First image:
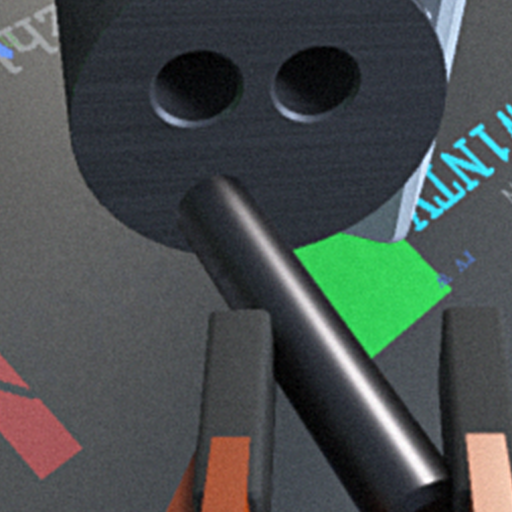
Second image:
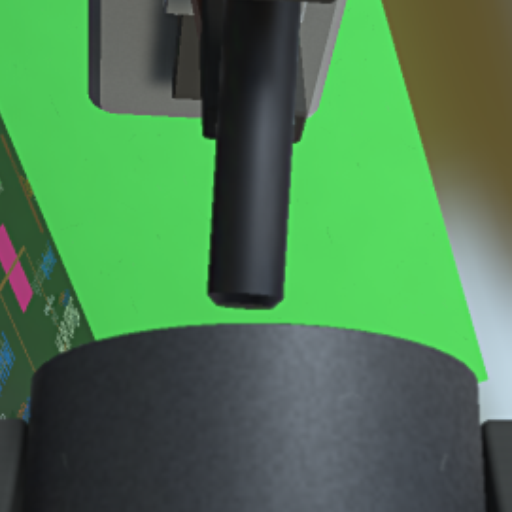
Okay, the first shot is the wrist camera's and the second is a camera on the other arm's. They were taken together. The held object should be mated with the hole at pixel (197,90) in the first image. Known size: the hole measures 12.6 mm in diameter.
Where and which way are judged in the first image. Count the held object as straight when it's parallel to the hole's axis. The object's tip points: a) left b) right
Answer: a

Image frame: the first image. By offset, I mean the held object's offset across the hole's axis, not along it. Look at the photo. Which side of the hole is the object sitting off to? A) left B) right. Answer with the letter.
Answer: A

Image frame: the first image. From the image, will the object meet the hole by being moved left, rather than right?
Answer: No

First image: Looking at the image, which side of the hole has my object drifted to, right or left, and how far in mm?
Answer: Left, 2 mm

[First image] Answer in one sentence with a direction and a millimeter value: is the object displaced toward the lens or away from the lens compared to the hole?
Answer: It is displaced 8 mm away from the lens.
